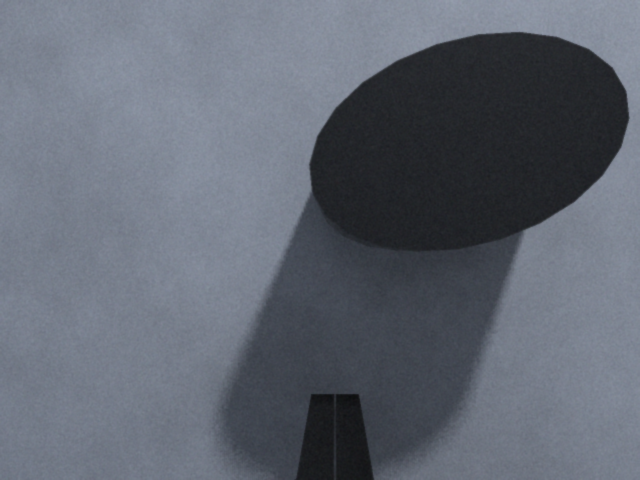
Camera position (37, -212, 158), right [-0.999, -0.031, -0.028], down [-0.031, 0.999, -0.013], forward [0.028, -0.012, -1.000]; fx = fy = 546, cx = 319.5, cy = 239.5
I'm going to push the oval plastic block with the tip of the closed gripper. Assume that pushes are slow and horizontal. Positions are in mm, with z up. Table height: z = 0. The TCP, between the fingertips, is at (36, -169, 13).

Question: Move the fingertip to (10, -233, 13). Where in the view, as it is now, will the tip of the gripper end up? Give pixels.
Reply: (438, 174)

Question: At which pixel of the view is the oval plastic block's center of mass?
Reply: (447, 158)

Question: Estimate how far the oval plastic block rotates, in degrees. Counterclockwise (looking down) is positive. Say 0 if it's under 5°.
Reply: 0
